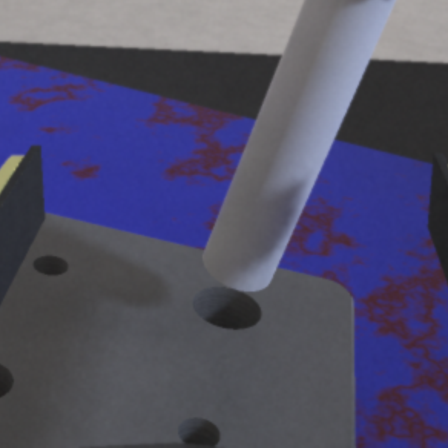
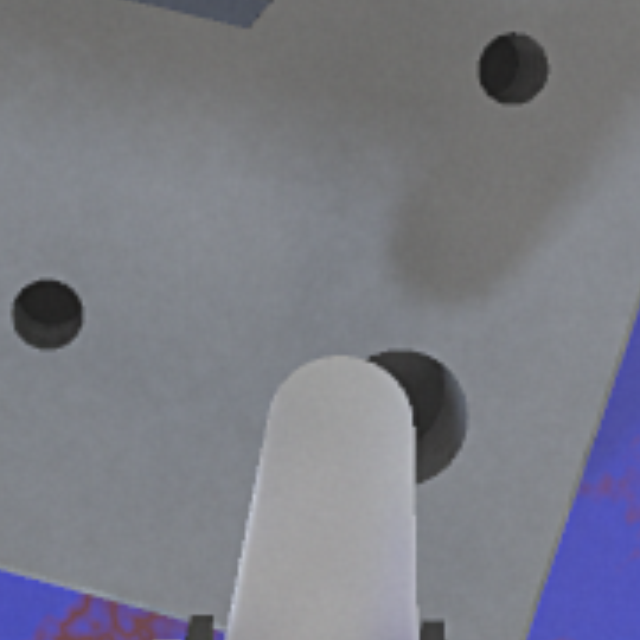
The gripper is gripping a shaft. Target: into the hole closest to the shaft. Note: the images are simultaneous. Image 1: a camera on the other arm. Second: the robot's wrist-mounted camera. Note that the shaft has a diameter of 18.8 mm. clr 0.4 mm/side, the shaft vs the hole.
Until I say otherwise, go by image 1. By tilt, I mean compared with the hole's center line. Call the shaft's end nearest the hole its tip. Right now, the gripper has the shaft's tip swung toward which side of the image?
Left

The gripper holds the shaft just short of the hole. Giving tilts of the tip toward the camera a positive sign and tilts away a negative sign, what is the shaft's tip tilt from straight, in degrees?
-5.2°

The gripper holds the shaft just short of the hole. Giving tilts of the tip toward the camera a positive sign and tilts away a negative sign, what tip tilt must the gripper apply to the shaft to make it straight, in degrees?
+5.2°

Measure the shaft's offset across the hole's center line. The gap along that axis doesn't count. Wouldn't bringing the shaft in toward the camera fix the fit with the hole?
No

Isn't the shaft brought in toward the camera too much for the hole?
Yes
